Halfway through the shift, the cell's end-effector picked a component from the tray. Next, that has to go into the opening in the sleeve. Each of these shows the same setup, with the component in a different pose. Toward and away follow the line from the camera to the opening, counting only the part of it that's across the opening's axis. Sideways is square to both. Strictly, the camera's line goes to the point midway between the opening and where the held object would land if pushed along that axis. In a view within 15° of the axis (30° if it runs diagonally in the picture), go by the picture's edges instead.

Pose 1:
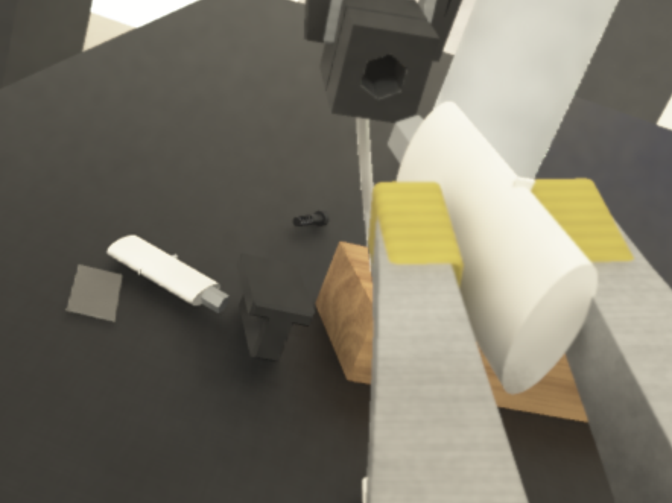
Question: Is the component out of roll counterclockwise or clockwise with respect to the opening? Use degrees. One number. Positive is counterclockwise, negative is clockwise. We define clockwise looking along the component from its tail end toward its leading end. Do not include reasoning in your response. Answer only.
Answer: -5

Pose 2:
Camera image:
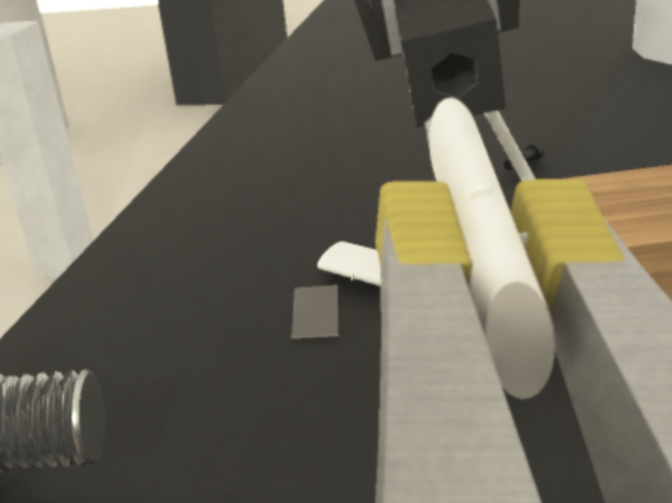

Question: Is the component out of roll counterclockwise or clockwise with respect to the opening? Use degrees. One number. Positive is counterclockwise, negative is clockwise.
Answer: 1

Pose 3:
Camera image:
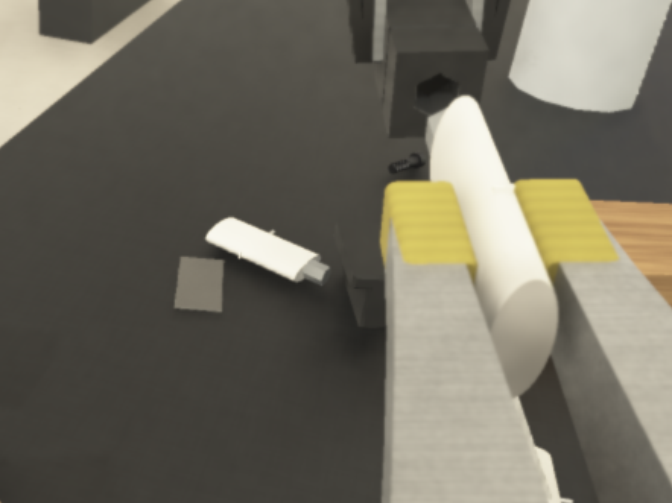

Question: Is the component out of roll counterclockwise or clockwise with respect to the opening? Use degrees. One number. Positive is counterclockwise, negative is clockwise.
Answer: 0

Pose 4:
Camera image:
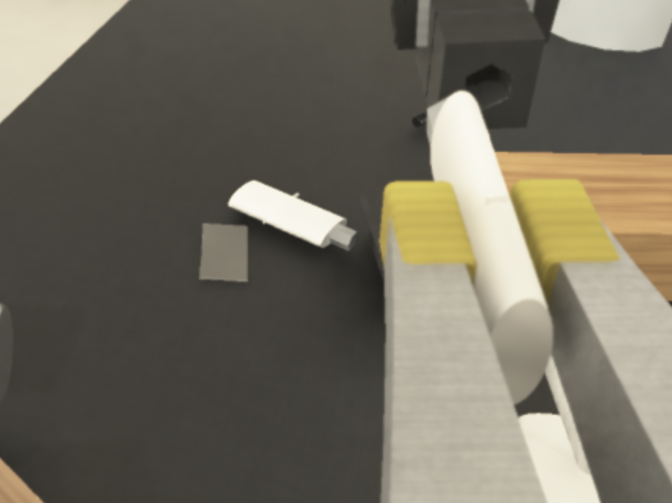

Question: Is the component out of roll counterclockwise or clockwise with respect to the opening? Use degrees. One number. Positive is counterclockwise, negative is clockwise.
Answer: 3

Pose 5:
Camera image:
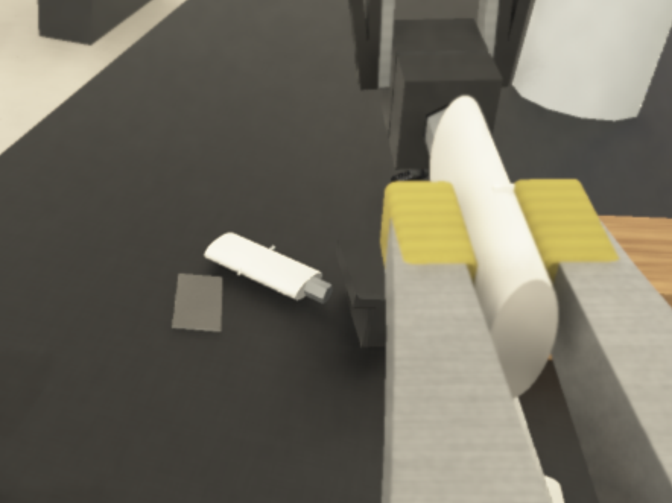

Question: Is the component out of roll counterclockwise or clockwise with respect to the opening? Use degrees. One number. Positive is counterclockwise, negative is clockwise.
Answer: 0

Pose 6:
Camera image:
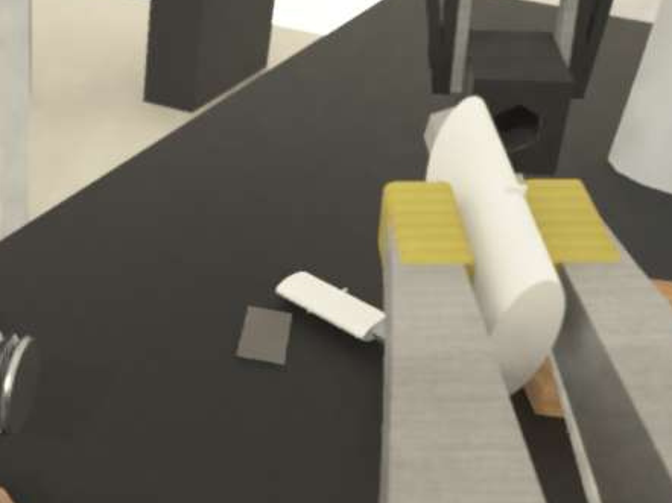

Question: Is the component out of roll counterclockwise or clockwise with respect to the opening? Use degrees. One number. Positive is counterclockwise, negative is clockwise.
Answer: -9

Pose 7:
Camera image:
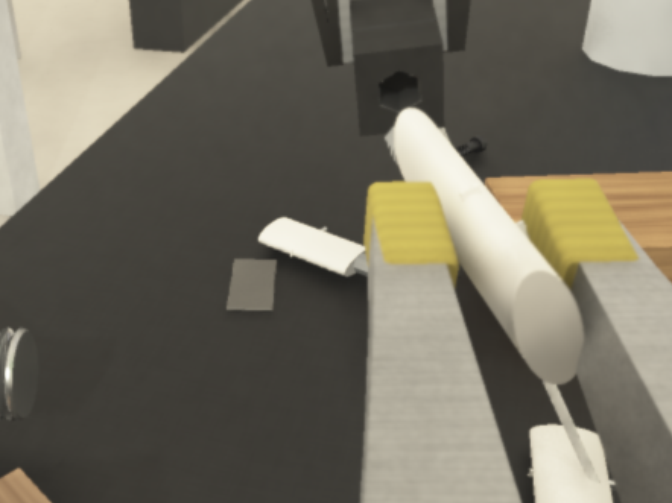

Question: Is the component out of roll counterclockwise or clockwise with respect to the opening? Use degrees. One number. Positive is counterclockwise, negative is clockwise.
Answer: 15

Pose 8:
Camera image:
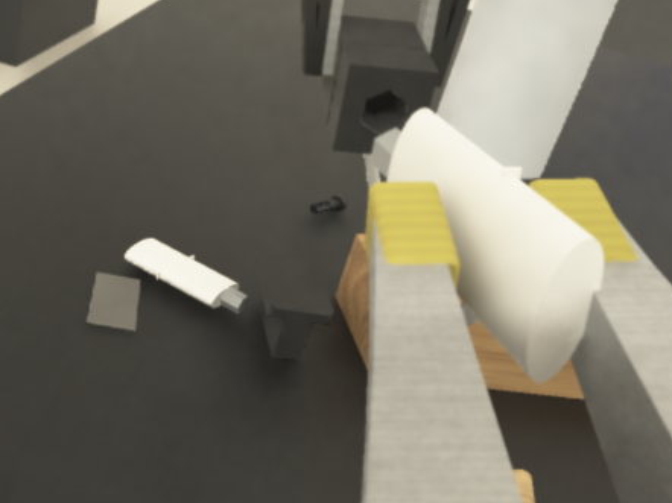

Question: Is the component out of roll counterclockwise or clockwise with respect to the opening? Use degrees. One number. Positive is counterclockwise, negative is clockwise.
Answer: -1
